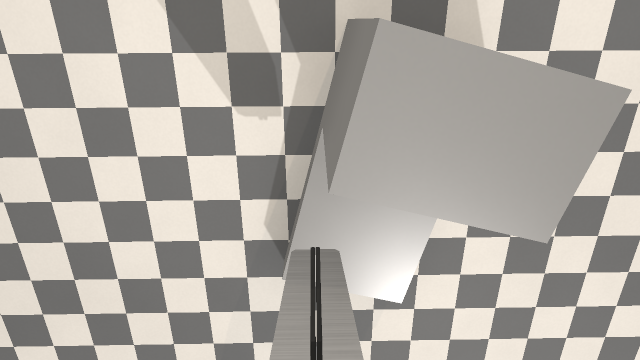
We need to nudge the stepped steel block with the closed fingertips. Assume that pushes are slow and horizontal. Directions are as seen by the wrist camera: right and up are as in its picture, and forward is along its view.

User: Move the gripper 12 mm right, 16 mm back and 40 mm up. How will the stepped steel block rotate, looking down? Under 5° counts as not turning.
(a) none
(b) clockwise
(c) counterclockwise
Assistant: b

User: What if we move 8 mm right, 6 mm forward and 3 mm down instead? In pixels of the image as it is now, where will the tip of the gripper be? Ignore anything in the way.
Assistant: (343, 266)
